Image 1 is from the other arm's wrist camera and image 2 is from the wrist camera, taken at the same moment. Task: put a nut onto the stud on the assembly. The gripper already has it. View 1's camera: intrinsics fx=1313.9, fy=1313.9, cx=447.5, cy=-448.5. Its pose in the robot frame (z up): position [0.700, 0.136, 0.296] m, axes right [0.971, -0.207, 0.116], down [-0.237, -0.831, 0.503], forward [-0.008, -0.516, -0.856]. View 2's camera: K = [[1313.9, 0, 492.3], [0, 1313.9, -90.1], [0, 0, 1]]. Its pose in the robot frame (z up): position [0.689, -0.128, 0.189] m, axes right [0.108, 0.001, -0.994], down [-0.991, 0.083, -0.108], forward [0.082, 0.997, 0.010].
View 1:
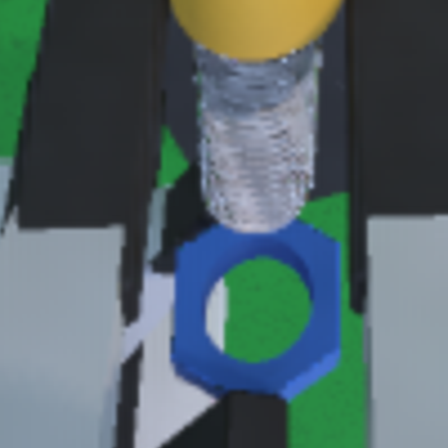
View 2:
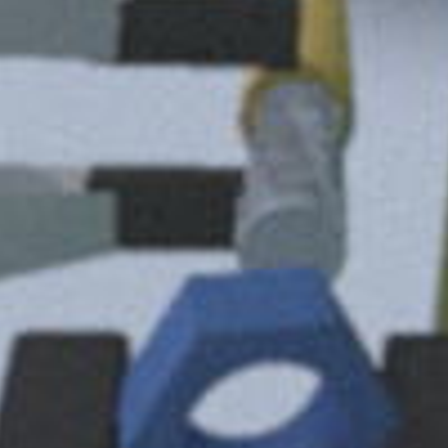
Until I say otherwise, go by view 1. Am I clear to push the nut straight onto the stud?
No. Tilt the nut's back end 10 degrees closer to the camera, pivoting on its leading end. Move the nut 3.2 mm farther from the camera. Then slide it straight on.
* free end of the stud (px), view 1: (257, 179)
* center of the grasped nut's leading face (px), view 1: (257, 298)
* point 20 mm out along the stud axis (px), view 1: (257, 260)
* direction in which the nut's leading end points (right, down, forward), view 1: [0.10, -0.65, -0.75]
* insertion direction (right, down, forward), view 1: [0.09, -0.77, -0.63]
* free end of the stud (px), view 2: (291, 253)
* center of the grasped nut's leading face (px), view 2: (249, 369)
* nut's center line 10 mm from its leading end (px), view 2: (265, 436)
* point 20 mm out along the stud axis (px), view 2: (287, 357)
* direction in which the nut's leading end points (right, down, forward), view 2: [-0.30, -0.21, 0.93]
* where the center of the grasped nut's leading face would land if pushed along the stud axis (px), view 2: (260, 251)
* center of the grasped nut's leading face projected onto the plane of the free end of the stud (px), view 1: (258, 210)
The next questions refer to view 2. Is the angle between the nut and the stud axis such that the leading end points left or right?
left
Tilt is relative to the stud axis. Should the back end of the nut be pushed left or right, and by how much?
Left, 10°
